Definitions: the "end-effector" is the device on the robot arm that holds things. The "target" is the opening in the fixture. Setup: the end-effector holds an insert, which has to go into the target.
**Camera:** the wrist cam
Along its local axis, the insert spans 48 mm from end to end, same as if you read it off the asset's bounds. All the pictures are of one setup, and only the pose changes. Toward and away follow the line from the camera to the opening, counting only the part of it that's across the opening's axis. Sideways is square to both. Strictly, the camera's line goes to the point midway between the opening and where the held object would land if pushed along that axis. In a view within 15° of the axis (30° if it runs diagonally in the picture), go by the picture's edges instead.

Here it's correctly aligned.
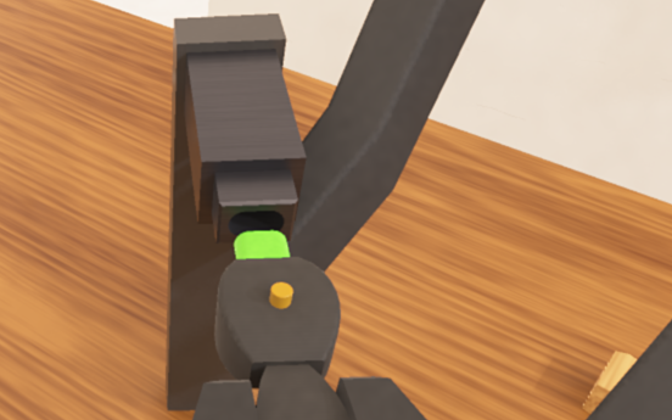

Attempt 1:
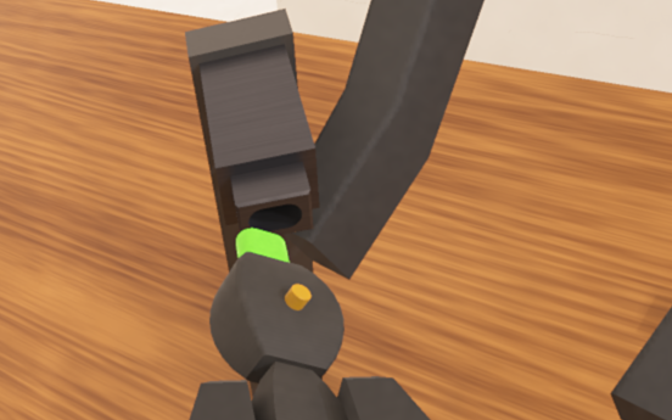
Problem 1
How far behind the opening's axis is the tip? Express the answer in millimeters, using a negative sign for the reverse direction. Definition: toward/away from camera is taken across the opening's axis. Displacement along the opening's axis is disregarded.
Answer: -4

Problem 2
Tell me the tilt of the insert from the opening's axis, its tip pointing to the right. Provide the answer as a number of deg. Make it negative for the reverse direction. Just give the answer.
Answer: 0.0

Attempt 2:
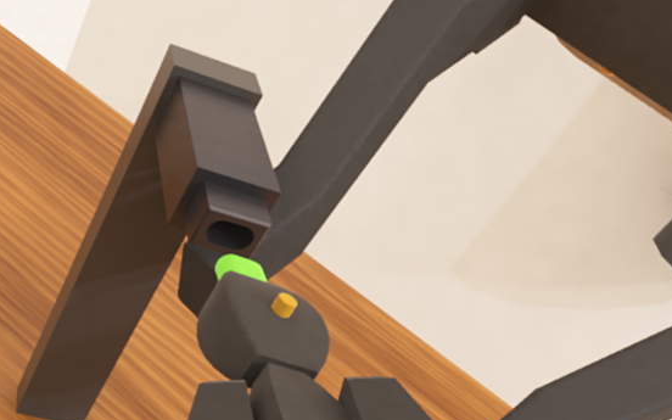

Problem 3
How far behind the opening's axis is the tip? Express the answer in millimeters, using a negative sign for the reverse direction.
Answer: -4

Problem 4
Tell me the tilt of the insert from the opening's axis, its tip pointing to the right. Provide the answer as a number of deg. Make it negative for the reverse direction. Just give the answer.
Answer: -4.0

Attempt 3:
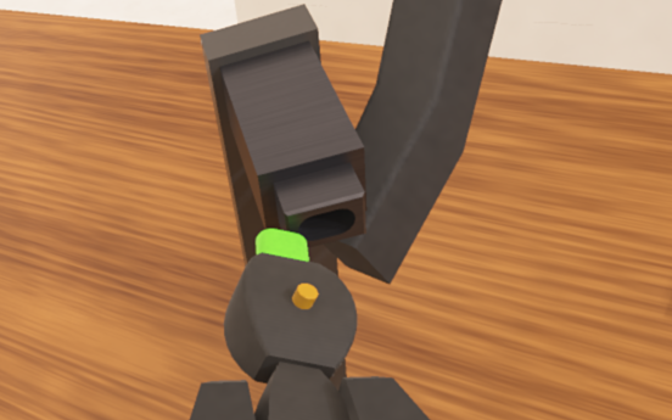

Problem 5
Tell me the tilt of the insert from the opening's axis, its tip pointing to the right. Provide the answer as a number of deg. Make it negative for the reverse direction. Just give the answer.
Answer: 8.7

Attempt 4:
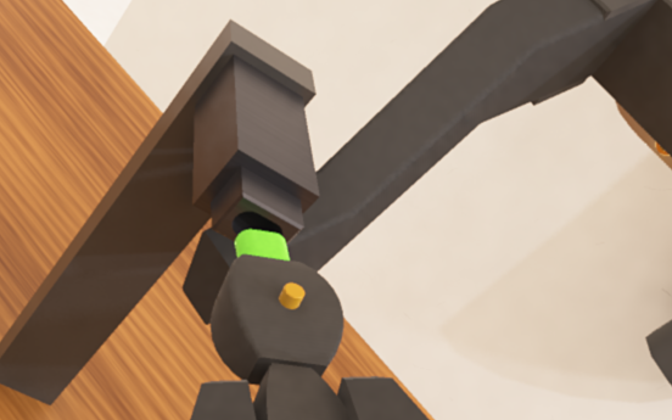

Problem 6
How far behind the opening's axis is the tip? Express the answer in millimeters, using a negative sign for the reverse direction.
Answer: -2

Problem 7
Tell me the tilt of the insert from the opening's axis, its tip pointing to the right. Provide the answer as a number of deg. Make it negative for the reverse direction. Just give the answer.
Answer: -4.5

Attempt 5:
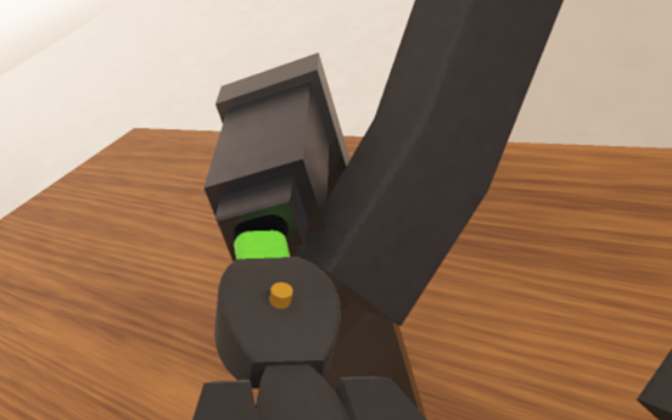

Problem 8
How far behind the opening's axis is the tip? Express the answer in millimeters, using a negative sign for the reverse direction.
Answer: 0

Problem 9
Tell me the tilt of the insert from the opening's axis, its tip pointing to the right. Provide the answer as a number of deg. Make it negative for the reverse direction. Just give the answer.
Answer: -13.5

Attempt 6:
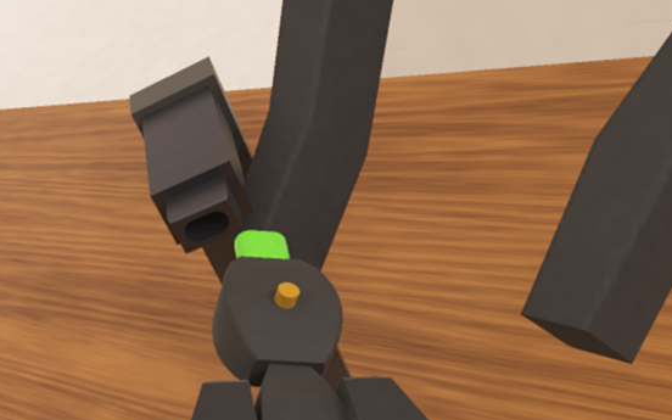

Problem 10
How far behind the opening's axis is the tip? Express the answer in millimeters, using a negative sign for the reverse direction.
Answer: -10

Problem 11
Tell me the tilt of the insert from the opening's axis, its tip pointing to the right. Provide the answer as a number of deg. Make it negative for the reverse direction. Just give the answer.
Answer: 2.6

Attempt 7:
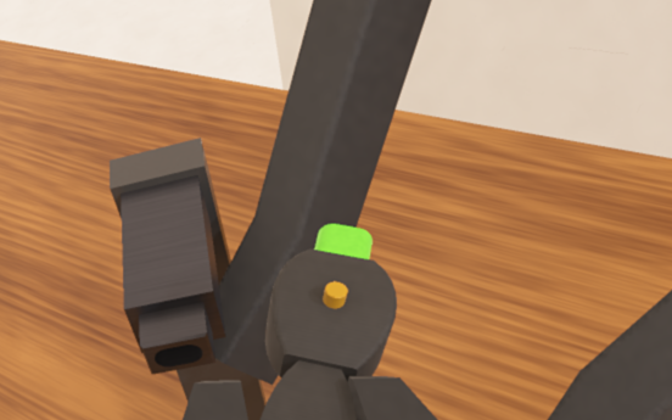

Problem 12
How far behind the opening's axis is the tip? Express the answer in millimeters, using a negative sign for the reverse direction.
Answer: -21

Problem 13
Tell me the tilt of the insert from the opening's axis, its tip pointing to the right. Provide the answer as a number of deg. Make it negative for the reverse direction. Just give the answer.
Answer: 18.6
